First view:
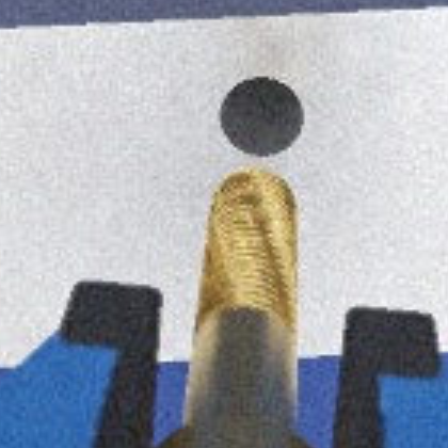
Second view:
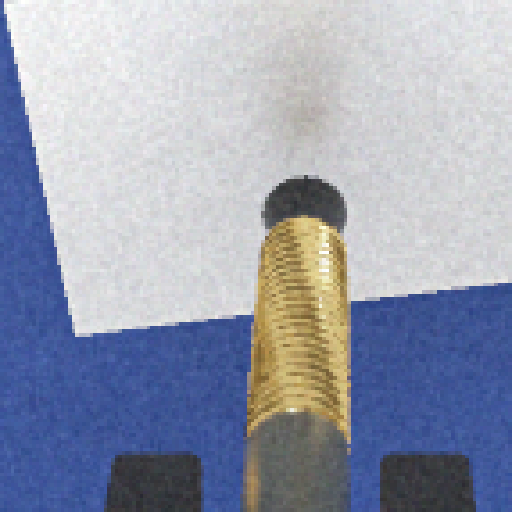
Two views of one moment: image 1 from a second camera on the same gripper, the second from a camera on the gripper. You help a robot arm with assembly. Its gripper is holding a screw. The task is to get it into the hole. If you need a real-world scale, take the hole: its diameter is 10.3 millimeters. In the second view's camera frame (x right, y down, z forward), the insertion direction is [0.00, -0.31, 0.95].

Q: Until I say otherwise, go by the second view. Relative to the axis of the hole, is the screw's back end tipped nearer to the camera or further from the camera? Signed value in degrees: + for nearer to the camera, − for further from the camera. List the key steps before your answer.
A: If it were straight, the screw would be seen about 32° from end-on
It's seen about 32° from end-on
Its back end leans 32 - 32 = 0°
Answer: 0
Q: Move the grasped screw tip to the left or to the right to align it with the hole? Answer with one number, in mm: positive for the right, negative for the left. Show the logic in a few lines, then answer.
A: Tip at [303, 254], hole at [304, 214]
Gap along the axis ≈ 16.1 mm
Pushed straight in, it lands at [303, 180]
Its miss has a component of 1.2 px to the left
Scale that way ≈ 8.34 px/mm
Offset = 1.2 / 8.34 = 0.1 mm
Answer: 0.1
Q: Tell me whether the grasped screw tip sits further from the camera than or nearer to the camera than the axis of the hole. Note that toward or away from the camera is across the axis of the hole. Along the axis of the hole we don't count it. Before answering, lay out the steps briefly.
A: The second view: tip at [303, 254], hole at [304, 214]
The first view: tip at [253, 206], hole at [261, 117]
Let g be the gap along the axis, d the offset away from the second view's camera, and s the offset to the right in the second view
s ≈ -0.1 mm
In the second view it looks 4.3 mm out along the axis: 0.51 g + 0.86 d = 4.3
In the first view it looks 10.0 mm out along the axis: 0.36 g - 0.93 d + 0.03 s = 10.0
Solving: g = 16.1 mm, d = -4.5 mm
Answer: nearer
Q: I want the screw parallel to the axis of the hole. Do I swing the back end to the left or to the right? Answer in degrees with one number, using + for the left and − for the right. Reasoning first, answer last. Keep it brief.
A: Tip at [303, 254]
30 mm back along its center line: [297, 431]
If it were straight, that would be at [304, 428]
The difference has a component of 6.3 px to the left
At about 10.72 px/mm, that's 6.3 / 10.72 = 0.6 mm
Its back end leans asin(0.6 / 30) = 1° that way, so its tip points to the right
Answer: -1
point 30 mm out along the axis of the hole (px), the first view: [249, 221]
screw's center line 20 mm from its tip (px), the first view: [248, 288]
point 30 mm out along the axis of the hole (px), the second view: [305, 365]
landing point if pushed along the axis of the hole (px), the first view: [260, 151]
